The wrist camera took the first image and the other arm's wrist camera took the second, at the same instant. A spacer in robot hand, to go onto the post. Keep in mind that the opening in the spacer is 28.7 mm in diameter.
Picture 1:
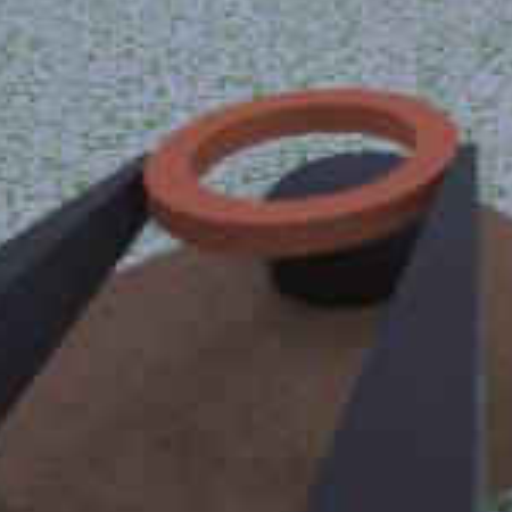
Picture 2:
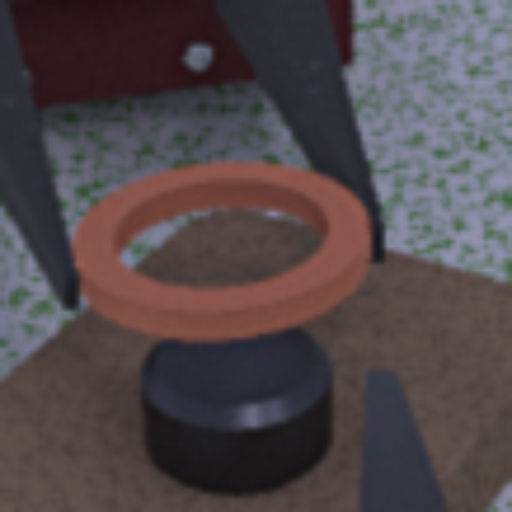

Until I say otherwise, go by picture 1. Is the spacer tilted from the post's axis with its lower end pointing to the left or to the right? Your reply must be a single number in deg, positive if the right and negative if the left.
-1
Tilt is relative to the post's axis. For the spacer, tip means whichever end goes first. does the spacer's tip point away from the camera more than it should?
yes
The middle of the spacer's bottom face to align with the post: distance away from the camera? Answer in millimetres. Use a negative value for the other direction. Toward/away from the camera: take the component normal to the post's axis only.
12.2
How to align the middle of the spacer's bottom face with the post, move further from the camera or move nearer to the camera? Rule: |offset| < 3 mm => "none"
Further
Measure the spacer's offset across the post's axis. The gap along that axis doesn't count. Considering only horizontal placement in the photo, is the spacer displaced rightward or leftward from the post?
It's displaced leftward.
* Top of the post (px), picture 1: (348, 181)
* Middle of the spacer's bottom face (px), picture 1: (309, 178)
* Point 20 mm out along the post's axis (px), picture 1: (333, 49)
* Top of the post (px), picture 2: (236, 357)
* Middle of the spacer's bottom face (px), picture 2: (223, 260)
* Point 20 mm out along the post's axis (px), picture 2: (231, 225)
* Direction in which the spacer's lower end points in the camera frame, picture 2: [0.04, 0.89, 0.45]
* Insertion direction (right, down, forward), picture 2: [0.01, 0.88, 0.47]
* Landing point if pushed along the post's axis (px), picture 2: (225, 301)
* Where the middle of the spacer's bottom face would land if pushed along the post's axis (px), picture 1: (314, 224)
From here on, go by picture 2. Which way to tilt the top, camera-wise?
Toward the camera.
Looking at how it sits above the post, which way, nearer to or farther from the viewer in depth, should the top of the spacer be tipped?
Toward the viewer
